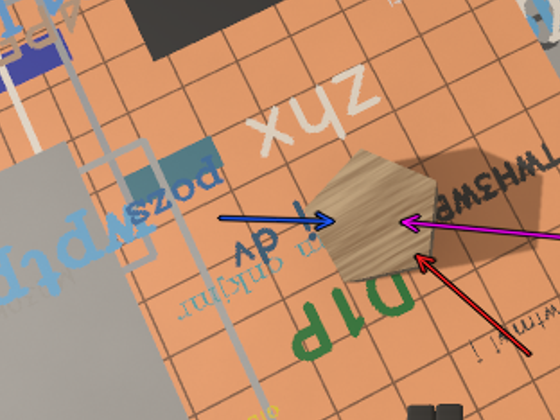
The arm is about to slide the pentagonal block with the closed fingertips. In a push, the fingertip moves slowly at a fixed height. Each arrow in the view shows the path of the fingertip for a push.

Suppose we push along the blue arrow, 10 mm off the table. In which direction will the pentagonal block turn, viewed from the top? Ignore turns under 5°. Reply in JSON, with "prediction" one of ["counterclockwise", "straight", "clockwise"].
{"prediction": "straight"}
